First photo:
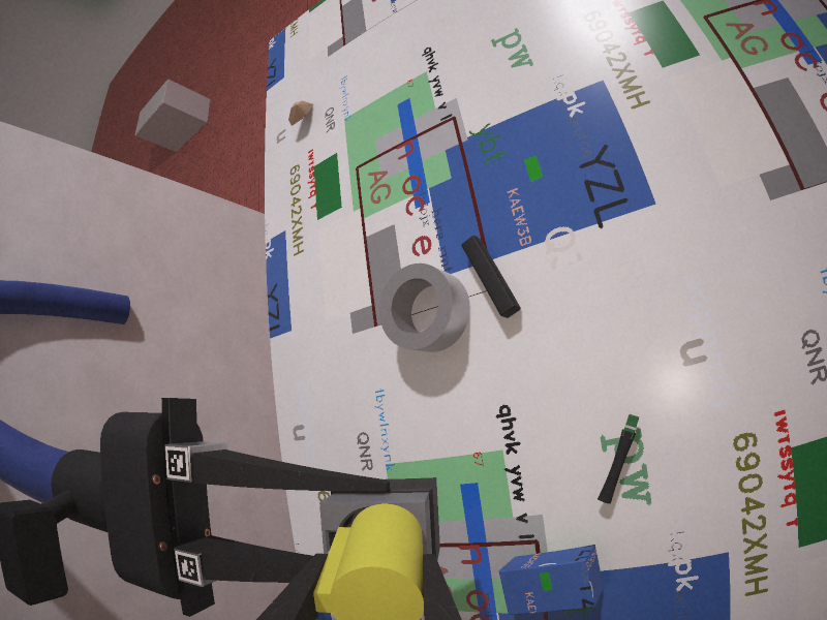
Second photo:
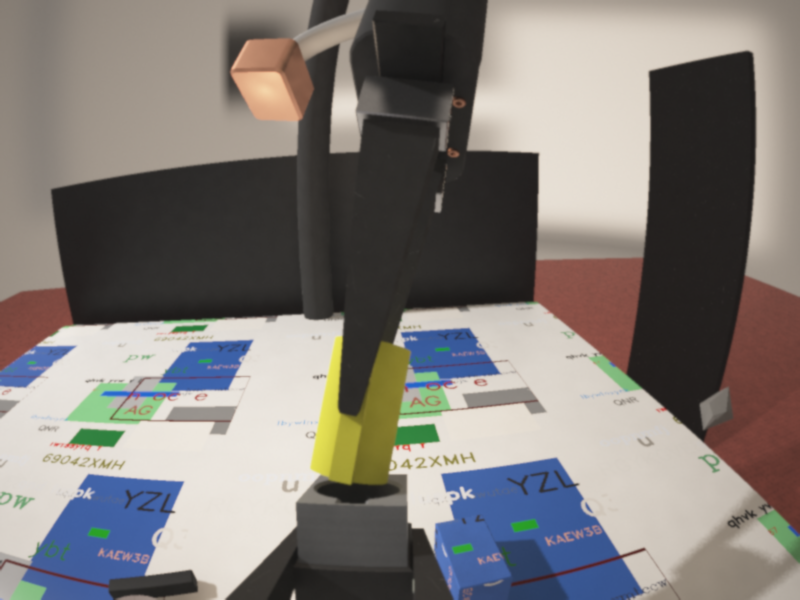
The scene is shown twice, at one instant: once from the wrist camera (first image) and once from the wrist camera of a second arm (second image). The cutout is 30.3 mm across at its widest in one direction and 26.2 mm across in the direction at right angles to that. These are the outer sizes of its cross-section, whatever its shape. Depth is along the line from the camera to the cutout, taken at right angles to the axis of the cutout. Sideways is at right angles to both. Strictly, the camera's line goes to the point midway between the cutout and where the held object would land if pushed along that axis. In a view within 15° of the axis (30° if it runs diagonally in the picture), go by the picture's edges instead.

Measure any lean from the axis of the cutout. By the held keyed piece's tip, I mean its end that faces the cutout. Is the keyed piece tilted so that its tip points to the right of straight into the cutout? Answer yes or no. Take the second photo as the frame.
no
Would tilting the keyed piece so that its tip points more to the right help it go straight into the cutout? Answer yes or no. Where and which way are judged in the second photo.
yes
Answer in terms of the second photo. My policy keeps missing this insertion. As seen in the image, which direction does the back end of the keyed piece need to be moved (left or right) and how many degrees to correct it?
Left, 11.1 degrees
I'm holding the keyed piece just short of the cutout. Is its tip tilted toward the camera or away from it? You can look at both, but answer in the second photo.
Toward the camera.
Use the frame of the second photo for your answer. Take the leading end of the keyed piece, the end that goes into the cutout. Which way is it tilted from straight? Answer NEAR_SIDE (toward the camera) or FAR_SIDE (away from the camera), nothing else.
NEAR_SIDE
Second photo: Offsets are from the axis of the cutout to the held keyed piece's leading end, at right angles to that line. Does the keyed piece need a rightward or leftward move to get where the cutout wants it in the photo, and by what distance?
Rightward, 3 mm
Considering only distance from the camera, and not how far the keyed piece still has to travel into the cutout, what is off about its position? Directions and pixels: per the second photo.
It is too far from the camera
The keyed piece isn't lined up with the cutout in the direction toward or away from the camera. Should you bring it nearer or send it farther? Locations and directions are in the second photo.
Nearer
